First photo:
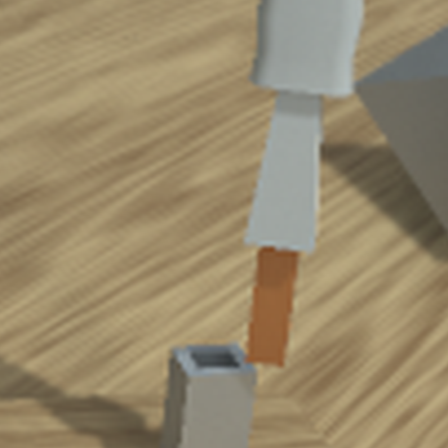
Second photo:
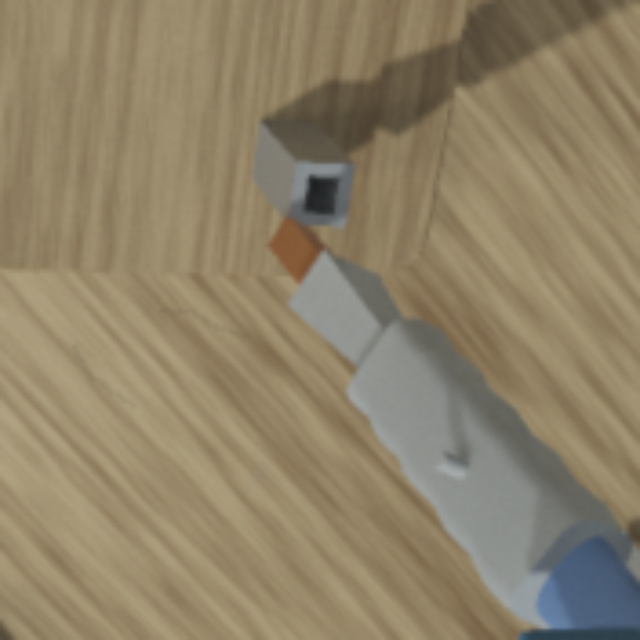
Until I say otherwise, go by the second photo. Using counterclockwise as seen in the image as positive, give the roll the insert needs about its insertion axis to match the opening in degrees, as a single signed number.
24.6

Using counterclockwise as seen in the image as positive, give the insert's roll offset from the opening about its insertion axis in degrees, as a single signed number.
-24.6

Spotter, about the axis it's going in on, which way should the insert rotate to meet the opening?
Counterclockwise

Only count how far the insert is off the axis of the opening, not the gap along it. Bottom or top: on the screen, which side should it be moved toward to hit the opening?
top

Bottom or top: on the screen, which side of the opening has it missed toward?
bottom

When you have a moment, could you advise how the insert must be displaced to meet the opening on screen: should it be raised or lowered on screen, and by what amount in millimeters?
Raised, 4.2 mm

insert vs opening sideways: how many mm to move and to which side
3.8 mm, right

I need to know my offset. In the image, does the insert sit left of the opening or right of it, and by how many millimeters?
Left of it, 3.8 mm

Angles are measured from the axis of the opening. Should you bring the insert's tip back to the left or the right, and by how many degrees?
The right, 2.3°
